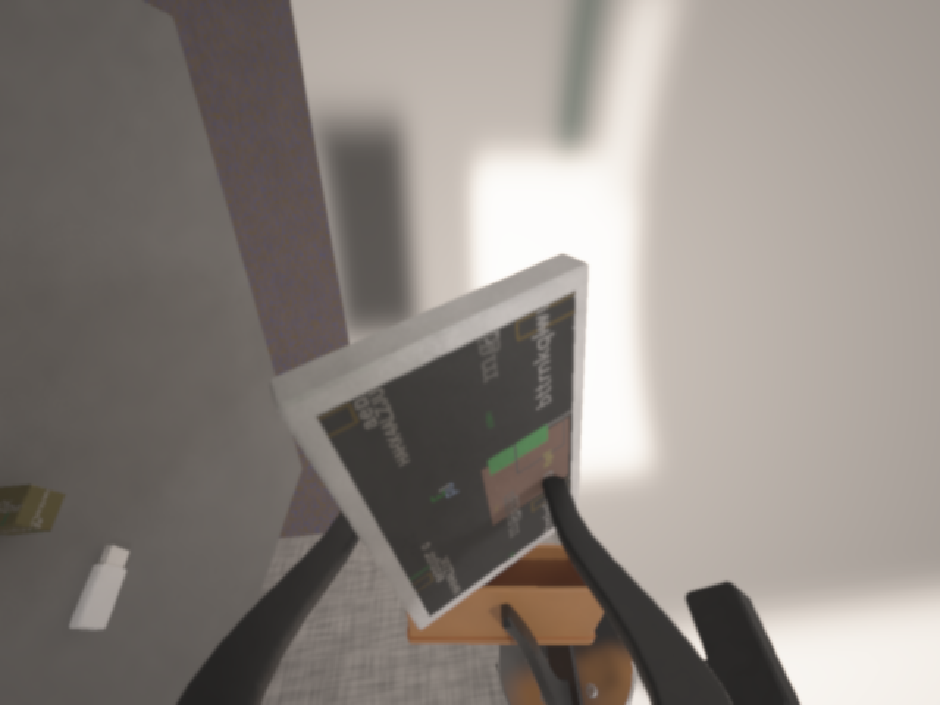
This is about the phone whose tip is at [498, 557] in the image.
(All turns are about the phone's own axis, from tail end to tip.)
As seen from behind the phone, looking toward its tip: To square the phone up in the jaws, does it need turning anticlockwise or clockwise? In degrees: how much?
Clockwise, 31°
